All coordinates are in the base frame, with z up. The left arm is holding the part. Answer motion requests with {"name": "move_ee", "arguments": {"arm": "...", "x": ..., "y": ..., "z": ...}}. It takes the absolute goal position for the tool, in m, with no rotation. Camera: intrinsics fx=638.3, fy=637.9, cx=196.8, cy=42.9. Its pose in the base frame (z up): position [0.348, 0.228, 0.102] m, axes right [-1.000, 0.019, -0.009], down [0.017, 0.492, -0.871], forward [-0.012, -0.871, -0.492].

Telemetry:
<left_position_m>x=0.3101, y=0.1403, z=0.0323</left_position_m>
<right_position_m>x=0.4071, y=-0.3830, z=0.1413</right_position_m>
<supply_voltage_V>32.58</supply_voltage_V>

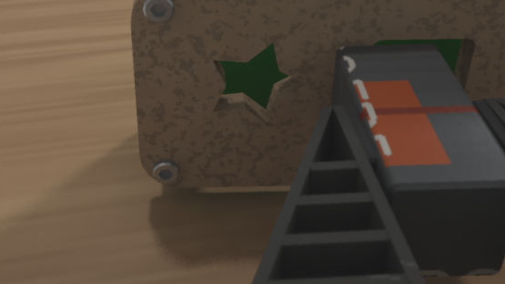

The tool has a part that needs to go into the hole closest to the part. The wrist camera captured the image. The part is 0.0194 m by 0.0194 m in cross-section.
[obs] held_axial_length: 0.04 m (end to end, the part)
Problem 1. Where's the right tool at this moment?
x=0.4071, y=-0.3830, z=0.1413
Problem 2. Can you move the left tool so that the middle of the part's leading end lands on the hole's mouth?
{"name": "move_ee", "arguments": {"arm": "left", "x": 0.3027, "y": 0.1399, "z": 0.0324}}
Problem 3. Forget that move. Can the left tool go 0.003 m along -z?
{"name": "move_ee", "arguments": {"arm": "left", "x": 0.3101, "y": 0.1403, "z": 0.0293}}
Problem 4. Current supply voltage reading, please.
32.58 V
